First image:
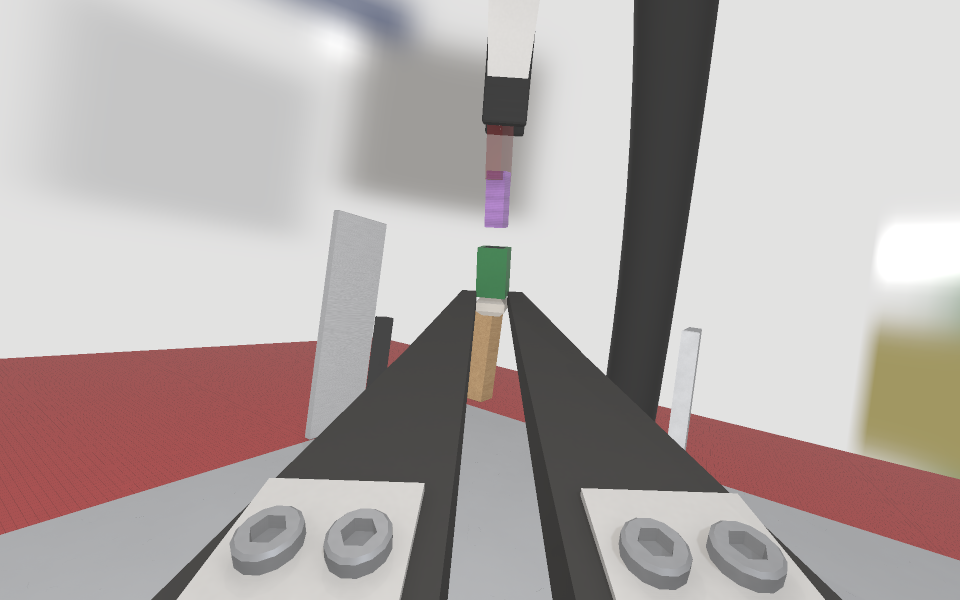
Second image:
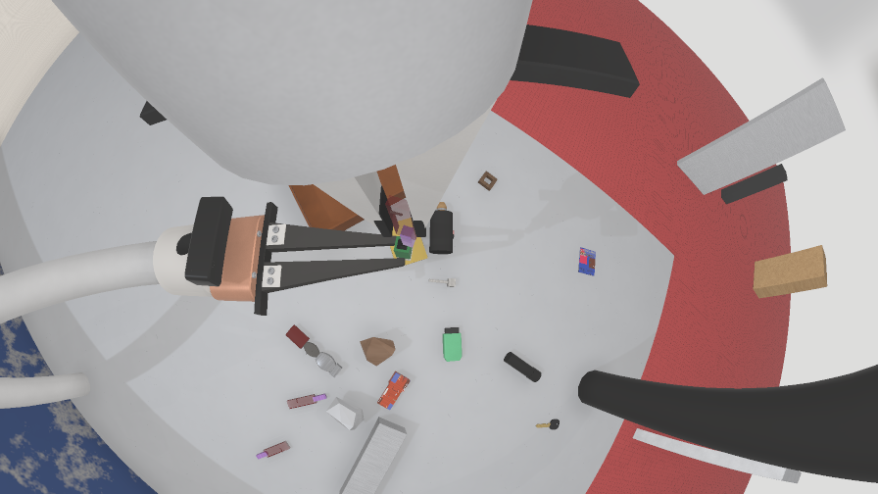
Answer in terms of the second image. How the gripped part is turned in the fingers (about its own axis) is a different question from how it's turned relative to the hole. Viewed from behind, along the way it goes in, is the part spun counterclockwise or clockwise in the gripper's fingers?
clockwise
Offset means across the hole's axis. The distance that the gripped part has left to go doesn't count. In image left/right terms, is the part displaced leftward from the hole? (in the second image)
No
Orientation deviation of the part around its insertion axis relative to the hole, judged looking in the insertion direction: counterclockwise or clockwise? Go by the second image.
clockwise
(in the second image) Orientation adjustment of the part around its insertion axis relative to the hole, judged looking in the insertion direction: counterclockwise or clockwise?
counterclockwise
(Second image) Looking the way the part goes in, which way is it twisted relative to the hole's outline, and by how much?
Clockwise, 9°
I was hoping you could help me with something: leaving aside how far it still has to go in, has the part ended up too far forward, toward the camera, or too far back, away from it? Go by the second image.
forward
